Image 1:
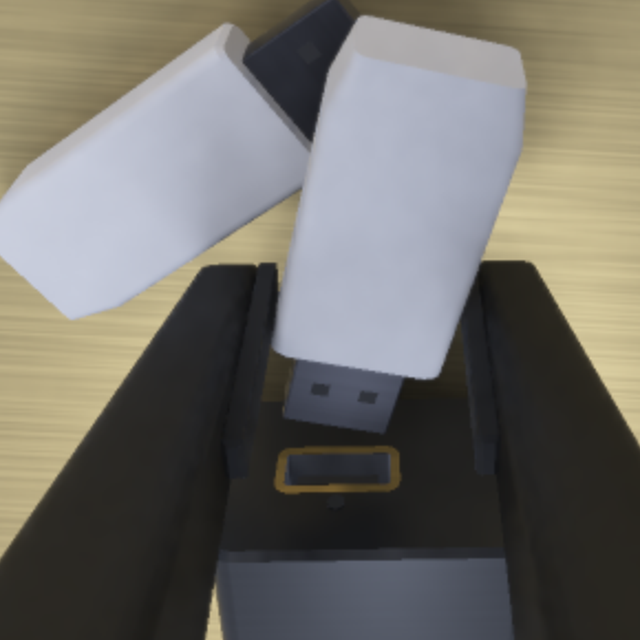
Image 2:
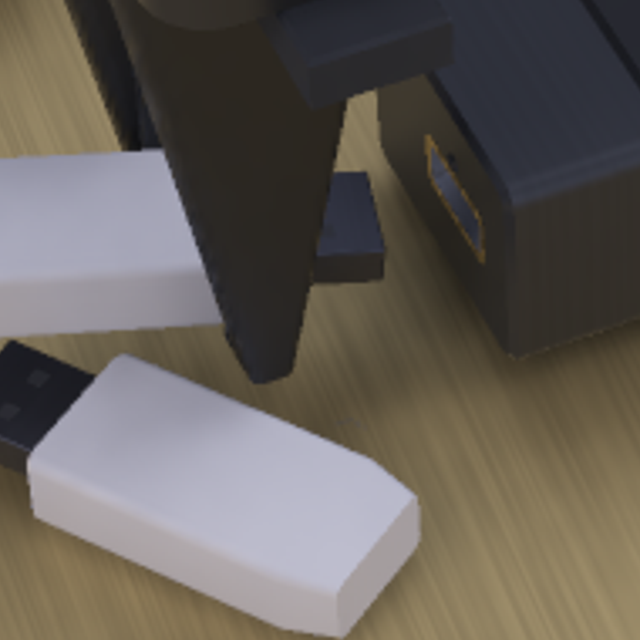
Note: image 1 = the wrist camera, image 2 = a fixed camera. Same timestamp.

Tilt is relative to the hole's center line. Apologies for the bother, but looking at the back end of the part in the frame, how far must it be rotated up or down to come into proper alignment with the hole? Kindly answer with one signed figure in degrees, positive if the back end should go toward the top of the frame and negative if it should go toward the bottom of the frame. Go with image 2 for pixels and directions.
-14.9°
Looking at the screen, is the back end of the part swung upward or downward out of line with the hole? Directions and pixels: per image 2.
upward
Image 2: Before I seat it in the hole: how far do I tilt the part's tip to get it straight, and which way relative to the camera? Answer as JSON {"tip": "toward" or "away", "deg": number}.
{"tip": "away", "deg": 4.2}
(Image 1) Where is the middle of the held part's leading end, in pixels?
(335, 411)
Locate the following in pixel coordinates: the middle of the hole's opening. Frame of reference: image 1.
(338, 469)
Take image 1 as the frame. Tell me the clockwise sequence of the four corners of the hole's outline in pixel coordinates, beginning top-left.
(287, 454), (390, 452), (390, 484), (283, 486)
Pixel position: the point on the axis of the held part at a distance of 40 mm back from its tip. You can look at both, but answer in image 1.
(419, 125)
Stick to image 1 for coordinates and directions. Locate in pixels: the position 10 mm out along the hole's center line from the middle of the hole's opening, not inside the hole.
(334, 404)
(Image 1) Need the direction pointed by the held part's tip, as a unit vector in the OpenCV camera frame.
[-0.23, 0.80, 0.55]
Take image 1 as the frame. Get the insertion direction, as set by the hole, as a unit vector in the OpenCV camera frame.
[0.01, 0.89, 0.46]
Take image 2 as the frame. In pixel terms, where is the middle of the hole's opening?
(455, 198)
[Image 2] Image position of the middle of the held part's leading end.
(375, 225)
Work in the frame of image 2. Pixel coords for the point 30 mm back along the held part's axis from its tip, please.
(81, 242)
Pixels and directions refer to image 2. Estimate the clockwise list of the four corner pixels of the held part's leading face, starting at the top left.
(367, 169), (386, 250), (383, 282), (364, 201)
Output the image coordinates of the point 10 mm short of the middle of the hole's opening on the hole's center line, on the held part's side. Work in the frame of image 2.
(365, 229)
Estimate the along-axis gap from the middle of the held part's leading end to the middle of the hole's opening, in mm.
9 mm
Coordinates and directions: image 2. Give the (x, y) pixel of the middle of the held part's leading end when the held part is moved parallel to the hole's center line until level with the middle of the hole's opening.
(455, 198)
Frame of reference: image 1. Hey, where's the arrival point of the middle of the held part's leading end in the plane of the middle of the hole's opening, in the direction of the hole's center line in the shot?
(338, 469)
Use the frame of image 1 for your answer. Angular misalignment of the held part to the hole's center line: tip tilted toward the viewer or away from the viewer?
away
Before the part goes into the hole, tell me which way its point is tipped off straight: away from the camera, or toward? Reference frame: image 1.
Away
